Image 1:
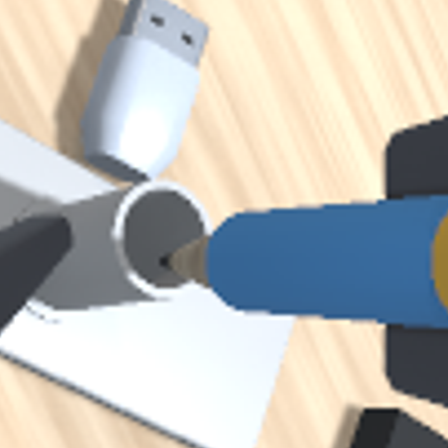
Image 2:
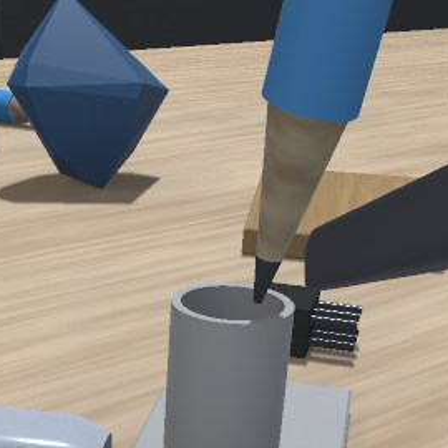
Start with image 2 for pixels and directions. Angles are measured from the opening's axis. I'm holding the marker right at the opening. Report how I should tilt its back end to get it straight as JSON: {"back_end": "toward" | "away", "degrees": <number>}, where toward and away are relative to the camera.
{"back_end": "away", "degrees": 8}

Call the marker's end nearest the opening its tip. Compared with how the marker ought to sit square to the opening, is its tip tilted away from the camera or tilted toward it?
Away from the camera

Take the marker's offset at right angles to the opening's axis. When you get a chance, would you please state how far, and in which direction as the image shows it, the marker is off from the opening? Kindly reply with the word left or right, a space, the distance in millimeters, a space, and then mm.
right 3.6 mm

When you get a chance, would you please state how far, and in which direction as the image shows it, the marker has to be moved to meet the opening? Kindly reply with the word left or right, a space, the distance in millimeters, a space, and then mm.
left 3.6 mm

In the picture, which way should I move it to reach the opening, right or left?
left

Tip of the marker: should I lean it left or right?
Right.

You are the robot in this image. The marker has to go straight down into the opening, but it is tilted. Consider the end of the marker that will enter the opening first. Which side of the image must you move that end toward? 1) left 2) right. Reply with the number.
2

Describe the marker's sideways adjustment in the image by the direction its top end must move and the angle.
Left, 9°
